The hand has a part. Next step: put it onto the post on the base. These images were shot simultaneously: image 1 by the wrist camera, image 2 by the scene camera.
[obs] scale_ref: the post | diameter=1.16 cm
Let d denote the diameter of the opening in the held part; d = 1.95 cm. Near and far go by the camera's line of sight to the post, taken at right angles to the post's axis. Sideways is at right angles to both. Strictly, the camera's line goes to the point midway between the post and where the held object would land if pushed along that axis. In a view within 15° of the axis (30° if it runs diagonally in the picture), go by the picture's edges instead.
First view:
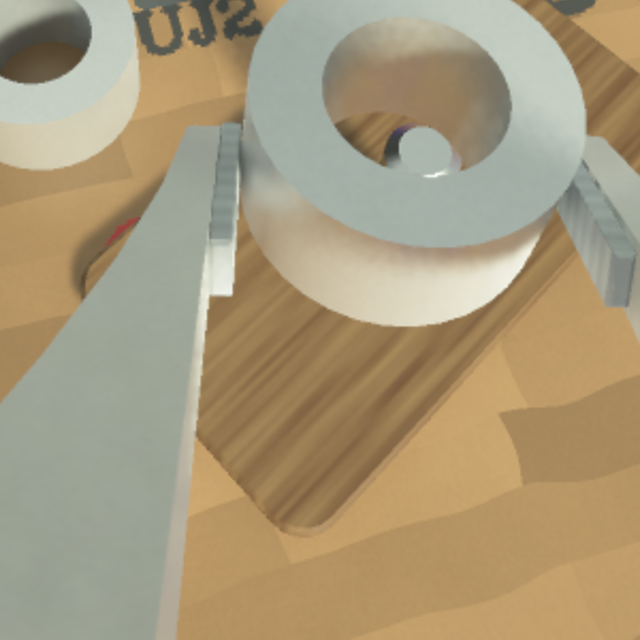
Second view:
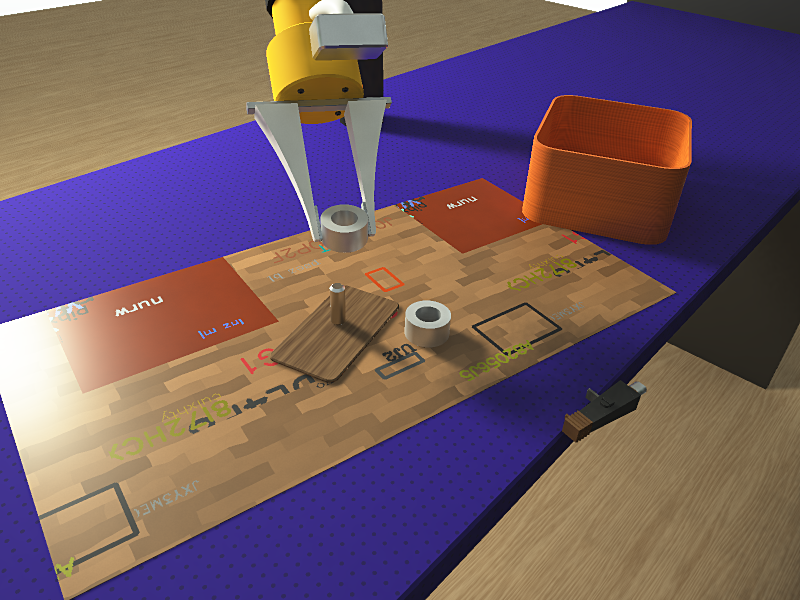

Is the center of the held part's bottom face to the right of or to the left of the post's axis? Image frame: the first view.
Left
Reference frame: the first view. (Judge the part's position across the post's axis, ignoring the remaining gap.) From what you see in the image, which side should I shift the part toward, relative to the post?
The right
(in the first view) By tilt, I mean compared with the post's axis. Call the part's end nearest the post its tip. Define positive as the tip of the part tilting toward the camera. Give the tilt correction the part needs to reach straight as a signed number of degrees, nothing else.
-6.0
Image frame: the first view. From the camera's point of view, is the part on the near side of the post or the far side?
The near side.
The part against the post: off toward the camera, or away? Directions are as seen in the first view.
toward the camera
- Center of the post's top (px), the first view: (425, 150)
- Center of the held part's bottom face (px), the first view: (388, 182)
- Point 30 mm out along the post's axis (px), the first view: (467, 46)
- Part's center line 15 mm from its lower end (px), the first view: (410, 111)
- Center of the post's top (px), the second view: (337, 285)
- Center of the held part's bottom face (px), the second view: (344, 238)
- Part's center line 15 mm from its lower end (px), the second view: (344, 222)
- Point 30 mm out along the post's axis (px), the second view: (336, 251)
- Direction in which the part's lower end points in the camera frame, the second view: [-0.05, 0.73, 0.68]
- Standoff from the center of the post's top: 29 mm
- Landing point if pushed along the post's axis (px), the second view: (345, 270)
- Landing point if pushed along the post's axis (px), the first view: (357, 267)
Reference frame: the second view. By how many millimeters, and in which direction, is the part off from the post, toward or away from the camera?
20 mm away from the camera
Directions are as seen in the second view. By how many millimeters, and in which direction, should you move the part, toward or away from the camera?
20 mm toward the camera
